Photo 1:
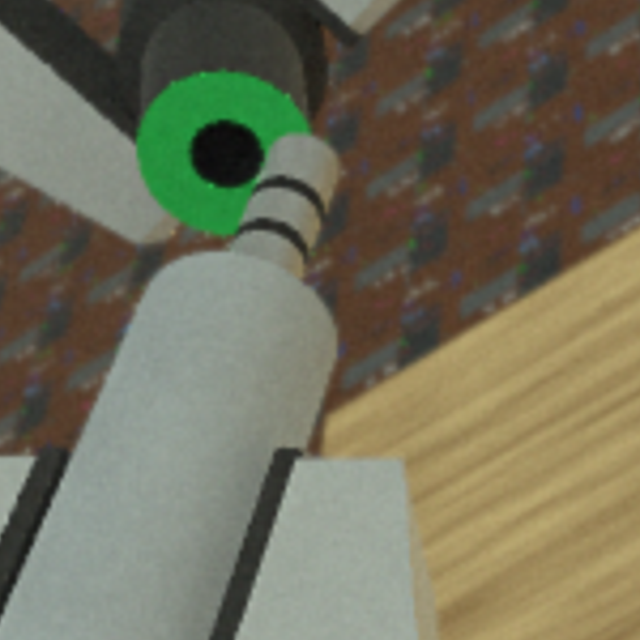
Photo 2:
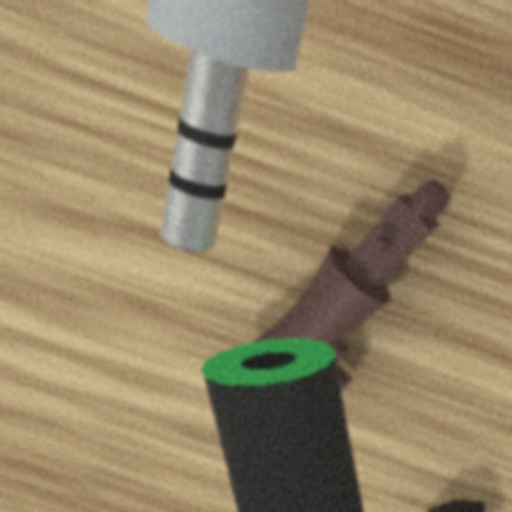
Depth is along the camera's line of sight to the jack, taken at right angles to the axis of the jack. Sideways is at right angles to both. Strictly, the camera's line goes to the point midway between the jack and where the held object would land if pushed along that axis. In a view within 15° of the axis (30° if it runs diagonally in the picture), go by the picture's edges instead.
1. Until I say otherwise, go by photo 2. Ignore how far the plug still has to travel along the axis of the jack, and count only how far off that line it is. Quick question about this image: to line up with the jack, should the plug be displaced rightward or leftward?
It should be displaced rightward.
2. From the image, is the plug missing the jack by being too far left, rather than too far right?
Yes
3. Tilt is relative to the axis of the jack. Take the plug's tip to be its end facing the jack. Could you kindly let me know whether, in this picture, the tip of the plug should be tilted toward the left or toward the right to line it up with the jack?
The tip should be tilted toward the right.
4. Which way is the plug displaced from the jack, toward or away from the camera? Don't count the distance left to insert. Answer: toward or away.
away
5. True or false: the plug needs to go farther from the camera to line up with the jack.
False
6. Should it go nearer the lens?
Yes
